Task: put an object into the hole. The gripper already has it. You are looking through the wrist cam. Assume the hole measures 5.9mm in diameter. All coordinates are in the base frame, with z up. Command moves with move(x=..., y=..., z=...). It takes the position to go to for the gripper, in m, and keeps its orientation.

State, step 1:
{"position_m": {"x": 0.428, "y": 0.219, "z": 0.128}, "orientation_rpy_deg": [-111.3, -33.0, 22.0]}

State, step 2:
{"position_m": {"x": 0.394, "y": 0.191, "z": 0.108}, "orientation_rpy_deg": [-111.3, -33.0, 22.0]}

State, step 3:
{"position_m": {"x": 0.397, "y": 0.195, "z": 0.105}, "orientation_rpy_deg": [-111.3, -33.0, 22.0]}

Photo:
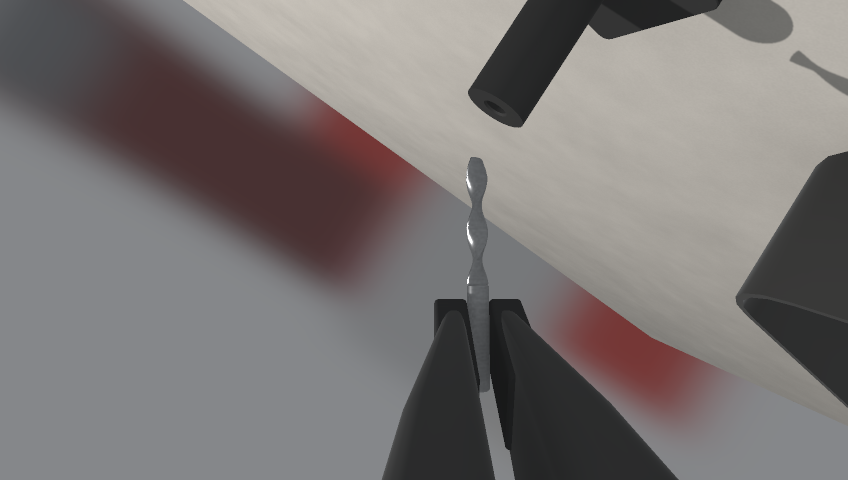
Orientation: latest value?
[-111.3, -33.0, 22.0]
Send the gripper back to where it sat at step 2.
move(x=0.394, y=0.191, z=0.108)
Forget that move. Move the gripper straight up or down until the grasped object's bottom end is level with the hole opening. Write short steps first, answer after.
Now at {"x": 0.397, "y": 0.195, "z": 0.105}
Move by {"x": 0.000, "y": 0.000, "z": -0.013}
x: 0.397 + 0.000 = 0.397
y: 0.195 + 0.000 = 0.195
z: 0.105 - 0.013 = 0.092
Answer: move(x=0.397, y=0.195, z=0.092)
